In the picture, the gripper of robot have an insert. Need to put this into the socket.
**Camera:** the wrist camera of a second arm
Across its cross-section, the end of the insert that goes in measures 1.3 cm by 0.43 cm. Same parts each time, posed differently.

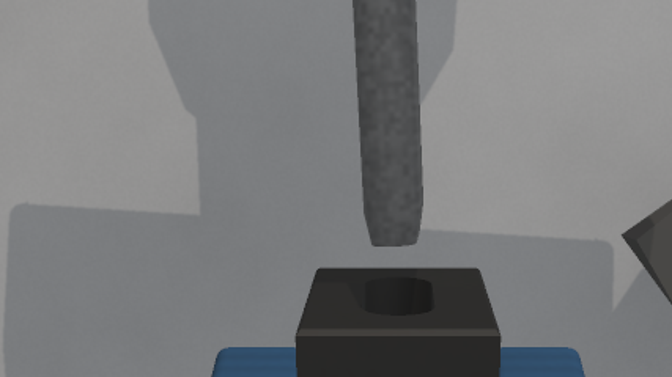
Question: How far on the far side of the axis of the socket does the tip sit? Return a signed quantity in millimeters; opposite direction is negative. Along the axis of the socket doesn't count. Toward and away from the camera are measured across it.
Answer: -5.6
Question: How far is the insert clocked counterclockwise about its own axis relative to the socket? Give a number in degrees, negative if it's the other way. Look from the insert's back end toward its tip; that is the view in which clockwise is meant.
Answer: -3
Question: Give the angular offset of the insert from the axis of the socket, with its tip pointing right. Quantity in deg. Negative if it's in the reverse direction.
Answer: +3
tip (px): [396, 239]
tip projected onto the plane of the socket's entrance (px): [396, 310]
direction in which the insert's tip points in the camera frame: [0.05, 0.96, 0.28]
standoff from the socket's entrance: 5.9 mm

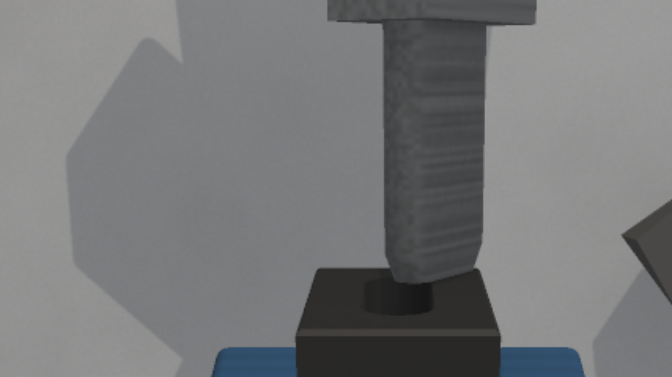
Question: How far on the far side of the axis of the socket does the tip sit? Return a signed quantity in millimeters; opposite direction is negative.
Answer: +7.0
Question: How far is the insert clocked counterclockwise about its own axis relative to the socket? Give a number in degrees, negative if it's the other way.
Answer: -34
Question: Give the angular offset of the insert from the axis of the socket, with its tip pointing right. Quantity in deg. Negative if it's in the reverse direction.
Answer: 0
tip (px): [435, 274]
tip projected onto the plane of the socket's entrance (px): [435, 278]
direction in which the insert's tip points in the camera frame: [0.00, 0.95, 0.31]
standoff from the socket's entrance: 0.3 mm

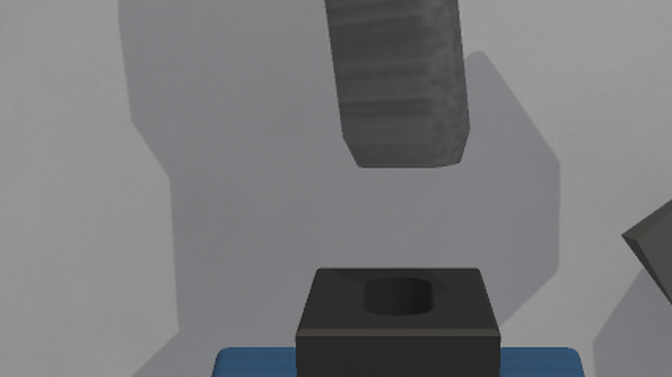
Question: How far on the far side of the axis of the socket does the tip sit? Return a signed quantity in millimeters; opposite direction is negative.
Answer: -3.2
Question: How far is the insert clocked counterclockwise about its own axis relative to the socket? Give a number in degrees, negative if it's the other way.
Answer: +43
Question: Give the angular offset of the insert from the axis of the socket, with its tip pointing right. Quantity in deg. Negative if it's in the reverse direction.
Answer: +7
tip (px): [408, 164]
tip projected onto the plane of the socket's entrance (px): [407, 303]
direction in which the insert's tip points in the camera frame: [0.12, 0.93, 0.35]
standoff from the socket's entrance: 11.5 mm

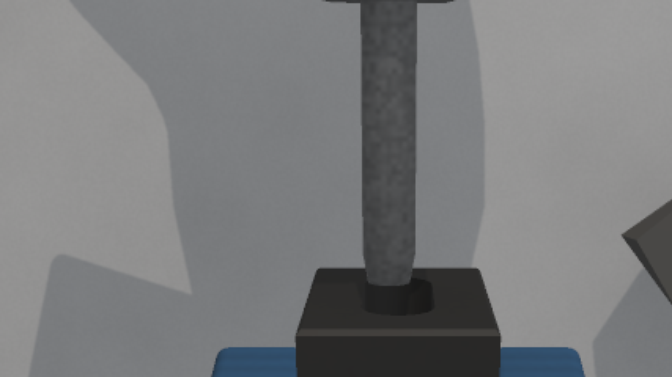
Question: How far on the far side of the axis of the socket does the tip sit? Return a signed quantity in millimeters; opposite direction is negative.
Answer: -0.1
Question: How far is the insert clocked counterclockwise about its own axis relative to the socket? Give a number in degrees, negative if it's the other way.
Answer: 0
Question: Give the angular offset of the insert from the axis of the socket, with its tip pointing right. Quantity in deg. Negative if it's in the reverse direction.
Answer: 0
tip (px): [389, 272]
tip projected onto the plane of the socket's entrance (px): [389, 295]
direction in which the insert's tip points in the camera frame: [0.00, 0.94, 0.35]
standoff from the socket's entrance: 2.0 mm

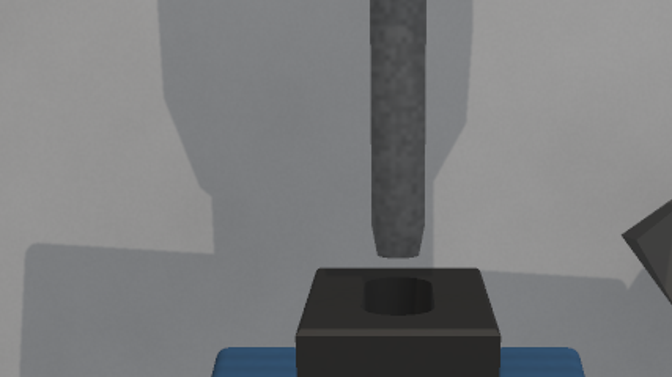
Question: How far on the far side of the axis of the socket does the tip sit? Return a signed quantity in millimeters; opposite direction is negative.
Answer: 0.0
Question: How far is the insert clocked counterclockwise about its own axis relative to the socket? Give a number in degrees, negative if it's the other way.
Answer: 0
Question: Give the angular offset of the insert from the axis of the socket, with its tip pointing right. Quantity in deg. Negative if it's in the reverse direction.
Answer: 0
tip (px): [398, 246]
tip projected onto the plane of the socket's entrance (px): [398, 295]
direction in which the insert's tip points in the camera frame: [0.00, 0.94, 0.35]
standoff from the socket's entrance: 4.2 mm

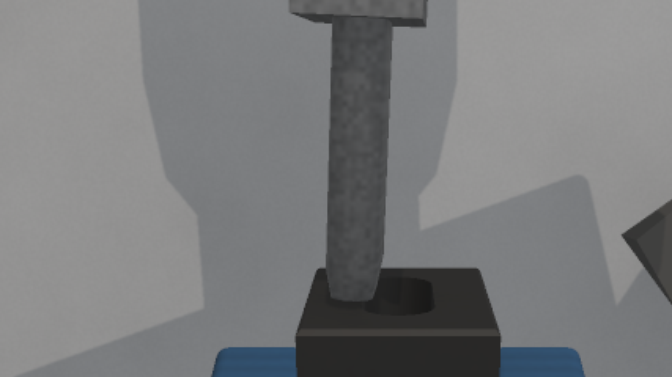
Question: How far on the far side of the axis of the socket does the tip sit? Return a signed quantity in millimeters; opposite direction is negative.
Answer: -0.4
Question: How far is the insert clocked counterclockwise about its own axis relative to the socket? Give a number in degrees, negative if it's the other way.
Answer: -2
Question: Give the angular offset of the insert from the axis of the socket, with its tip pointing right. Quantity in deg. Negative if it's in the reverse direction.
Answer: -3
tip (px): [354, 289]
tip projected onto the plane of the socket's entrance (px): [355, 296]
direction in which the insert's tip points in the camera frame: [-0.04, 0.95, 0.31]
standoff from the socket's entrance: 0.6 mm

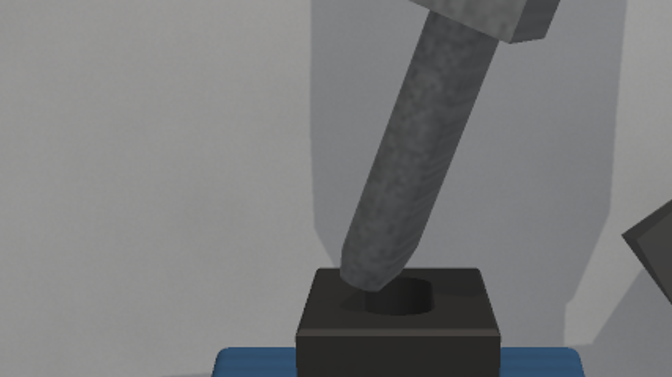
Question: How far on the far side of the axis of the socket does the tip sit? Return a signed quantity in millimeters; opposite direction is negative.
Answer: -2.3
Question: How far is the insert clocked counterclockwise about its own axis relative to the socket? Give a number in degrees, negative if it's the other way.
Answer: -14
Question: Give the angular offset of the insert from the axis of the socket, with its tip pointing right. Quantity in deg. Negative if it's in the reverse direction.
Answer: -21
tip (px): [371, 273]
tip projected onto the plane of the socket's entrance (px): [371, 301]
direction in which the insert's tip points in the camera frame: [-0.36, 0.84, 0.41]
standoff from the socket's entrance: 2.4 mm

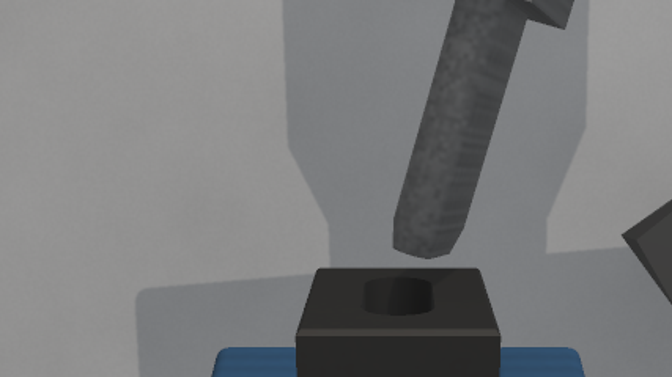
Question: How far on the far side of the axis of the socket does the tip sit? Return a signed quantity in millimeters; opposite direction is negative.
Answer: +5.3
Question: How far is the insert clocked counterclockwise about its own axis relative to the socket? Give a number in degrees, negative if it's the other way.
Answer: -17
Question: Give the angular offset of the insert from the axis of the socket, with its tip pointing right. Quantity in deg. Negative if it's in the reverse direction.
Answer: -16
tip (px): [422, 250]
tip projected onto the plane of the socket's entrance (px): [421, 282]
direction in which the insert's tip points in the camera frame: [-0.28, 0.91, 0.30]
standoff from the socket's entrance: 2.9 mm
